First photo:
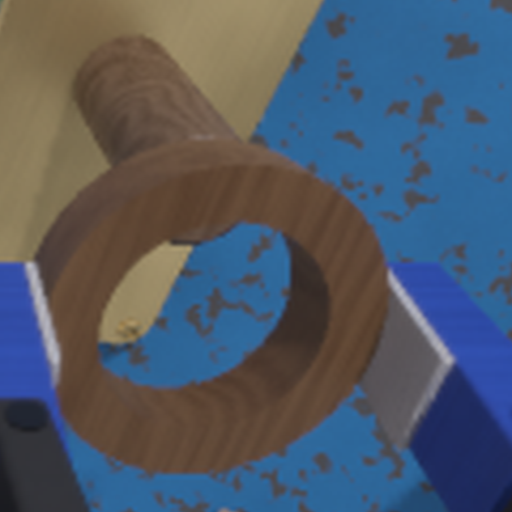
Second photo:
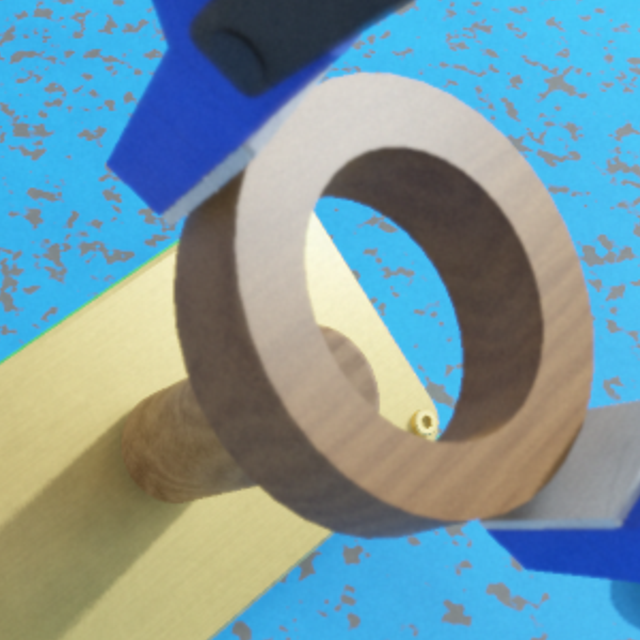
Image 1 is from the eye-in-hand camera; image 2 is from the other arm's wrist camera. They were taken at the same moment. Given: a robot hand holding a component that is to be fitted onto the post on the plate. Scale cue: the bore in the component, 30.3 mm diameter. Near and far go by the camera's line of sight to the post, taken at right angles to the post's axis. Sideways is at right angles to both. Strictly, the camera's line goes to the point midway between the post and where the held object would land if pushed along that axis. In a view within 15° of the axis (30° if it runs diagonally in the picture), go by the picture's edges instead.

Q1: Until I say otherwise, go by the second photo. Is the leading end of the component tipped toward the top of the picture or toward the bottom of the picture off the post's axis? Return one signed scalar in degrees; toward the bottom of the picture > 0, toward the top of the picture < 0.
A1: +2.9
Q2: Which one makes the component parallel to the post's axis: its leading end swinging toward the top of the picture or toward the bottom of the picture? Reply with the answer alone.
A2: up
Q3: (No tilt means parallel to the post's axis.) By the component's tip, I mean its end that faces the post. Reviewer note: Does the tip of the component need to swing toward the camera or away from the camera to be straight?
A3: The tip needs to swing 7.6° away from the camera.
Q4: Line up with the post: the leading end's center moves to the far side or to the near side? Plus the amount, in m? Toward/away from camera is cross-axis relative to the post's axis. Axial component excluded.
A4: far side, 0.008 m
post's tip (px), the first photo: [201, 198]
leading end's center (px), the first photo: [183, 294]
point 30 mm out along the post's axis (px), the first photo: [271, 299]
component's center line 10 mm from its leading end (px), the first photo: [208, 324]
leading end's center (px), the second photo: [356, 331]
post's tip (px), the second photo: [324, 394]
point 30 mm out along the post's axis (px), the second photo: [475, 341]
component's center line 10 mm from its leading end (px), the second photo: [419, 299]
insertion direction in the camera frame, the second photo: [-0.38, 0.06, 0.92]
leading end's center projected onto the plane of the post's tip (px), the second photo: [260, 372]
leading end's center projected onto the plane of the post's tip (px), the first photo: [142, 221]
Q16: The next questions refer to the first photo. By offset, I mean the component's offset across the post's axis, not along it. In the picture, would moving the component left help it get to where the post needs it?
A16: No
